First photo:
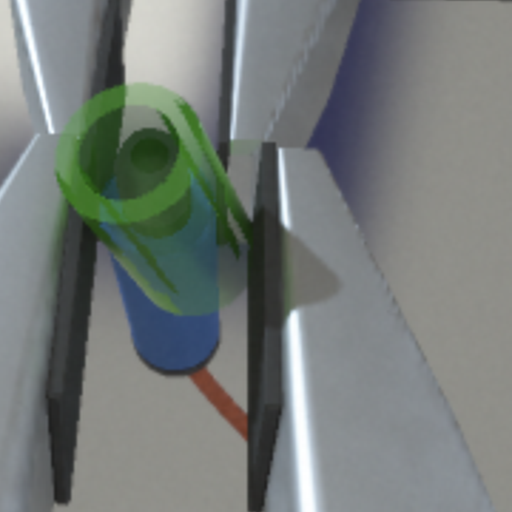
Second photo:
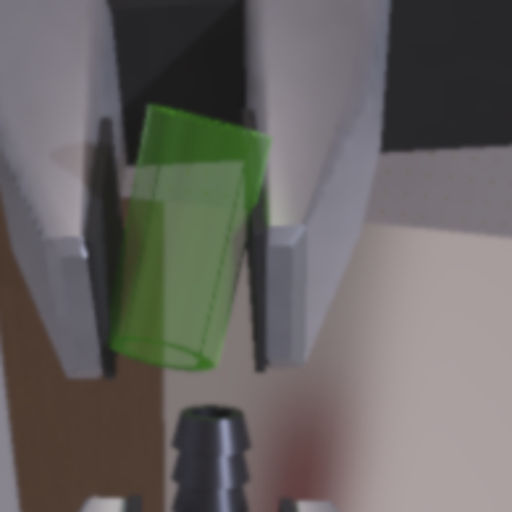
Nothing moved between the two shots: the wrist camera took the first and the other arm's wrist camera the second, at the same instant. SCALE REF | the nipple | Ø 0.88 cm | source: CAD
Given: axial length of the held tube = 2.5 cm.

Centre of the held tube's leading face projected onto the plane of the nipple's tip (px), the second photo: [161, 383]
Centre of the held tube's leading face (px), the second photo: [161, 353]
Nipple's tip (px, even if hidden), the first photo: [149, 155]
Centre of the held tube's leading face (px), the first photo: [197, 256]
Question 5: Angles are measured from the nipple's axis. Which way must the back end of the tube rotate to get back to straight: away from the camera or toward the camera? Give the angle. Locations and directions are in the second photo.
Away from the camera, 2°
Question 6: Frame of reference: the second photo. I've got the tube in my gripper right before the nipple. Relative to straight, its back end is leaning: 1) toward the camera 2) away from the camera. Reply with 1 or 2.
1
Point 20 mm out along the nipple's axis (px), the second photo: [215, 212]
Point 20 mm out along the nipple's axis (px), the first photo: [136, 67]
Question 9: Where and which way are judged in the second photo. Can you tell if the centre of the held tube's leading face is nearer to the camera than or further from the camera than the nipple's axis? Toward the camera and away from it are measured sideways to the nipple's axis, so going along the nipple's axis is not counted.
Further
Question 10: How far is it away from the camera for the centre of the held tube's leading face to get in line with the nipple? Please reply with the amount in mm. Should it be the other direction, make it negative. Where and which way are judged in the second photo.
-13.4
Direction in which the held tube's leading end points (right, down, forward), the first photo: [0.23, 0.33, 0.92]
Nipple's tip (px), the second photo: [211, 412]
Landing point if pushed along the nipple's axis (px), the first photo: [198, 267]
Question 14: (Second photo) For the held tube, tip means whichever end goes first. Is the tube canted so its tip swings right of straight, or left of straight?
Left
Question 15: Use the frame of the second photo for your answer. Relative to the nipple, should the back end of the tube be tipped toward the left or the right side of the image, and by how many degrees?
Toward the left side, 12 degrees
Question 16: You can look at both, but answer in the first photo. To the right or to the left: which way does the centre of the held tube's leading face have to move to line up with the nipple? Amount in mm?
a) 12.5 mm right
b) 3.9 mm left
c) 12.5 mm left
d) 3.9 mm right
b
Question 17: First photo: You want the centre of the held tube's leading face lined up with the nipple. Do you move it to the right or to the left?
Left
